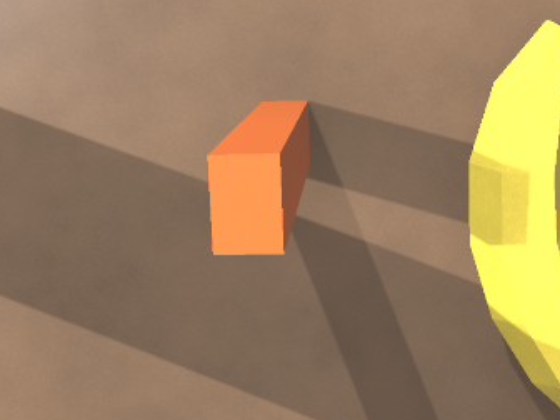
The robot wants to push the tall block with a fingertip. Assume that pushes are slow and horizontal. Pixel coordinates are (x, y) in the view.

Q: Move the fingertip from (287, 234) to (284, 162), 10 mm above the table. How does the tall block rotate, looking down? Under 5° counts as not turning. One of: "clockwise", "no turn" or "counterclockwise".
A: no turn
